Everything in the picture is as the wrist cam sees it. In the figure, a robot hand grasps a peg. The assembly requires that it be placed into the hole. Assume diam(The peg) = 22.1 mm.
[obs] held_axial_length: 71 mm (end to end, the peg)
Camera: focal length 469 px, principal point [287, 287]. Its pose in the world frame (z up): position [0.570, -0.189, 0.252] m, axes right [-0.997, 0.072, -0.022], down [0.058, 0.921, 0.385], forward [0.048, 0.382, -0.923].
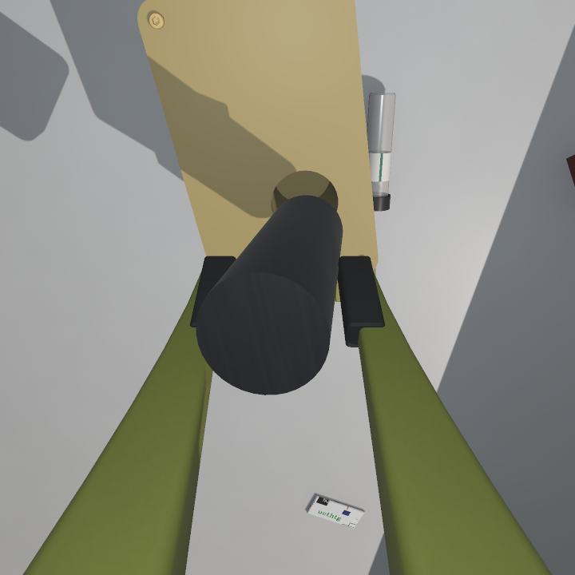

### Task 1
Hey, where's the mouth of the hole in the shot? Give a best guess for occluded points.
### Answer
[304, 203]
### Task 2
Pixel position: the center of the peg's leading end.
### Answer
[306, 231]
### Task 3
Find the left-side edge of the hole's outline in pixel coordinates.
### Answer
[271, 207]
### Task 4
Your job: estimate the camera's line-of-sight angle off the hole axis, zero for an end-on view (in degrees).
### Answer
20°
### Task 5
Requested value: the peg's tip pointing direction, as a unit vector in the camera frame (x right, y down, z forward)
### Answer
[0.14, -0.35, 0.93]
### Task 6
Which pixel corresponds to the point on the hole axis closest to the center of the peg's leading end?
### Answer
[306, 223]
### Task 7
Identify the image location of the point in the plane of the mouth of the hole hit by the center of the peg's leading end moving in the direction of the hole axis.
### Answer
[304, 211]
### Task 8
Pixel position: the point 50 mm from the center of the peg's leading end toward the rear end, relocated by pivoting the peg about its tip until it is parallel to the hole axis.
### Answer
[314, 325]
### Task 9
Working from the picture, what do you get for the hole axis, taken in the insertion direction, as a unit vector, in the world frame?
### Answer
[0.01, -0.13, -0.99]
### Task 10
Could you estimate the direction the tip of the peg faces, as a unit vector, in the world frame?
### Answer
[-0.11, 0.04, -0.99]
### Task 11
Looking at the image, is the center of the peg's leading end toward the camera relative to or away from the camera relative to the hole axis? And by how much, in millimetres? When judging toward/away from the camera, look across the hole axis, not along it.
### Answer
away, 2.6 mm
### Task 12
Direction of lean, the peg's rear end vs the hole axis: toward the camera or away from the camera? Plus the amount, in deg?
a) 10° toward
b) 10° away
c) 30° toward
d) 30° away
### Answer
a
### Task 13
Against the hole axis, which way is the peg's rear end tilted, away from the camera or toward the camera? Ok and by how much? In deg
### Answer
toward, 10°
